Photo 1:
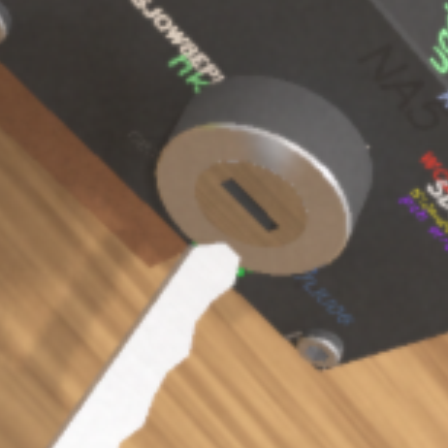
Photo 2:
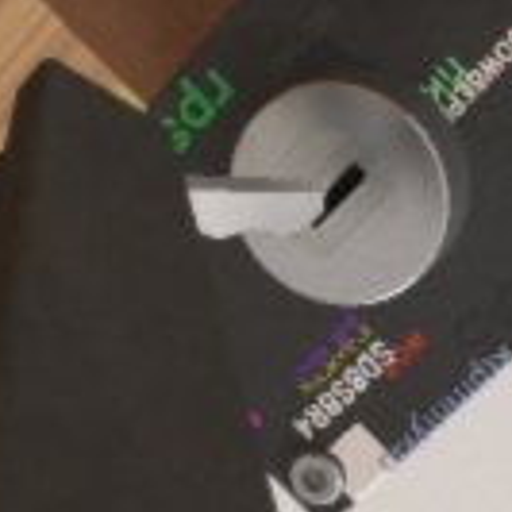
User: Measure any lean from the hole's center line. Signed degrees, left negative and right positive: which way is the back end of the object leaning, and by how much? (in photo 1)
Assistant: -9°

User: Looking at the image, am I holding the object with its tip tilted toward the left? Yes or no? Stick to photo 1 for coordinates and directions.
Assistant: No

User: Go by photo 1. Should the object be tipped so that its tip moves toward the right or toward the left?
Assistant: Its tip should move toward the left.

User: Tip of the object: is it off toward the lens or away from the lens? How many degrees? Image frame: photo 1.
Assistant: Toward the lens, 19°

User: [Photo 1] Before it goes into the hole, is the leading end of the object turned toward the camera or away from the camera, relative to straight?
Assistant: toward

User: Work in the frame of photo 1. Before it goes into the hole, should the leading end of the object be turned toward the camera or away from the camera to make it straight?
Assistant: away
